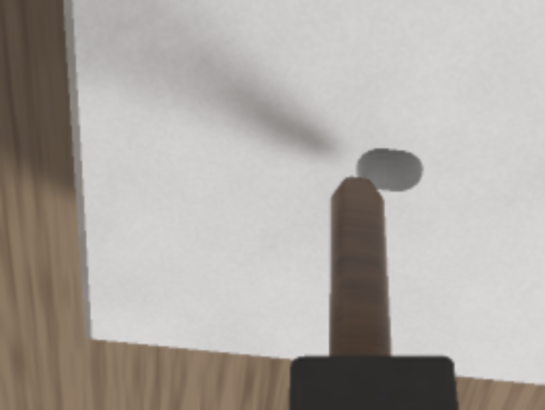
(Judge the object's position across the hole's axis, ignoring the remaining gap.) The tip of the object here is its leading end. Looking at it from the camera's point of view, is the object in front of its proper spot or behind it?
front

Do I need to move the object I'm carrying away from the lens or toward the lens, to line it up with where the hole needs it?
I need to move it away from the lens.

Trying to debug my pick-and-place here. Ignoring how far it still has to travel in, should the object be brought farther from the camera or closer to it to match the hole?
Farther

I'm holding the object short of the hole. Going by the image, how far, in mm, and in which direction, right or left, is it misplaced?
5 mm, left

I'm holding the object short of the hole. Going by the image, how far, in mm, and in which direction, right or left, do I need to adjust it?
5 mm, right
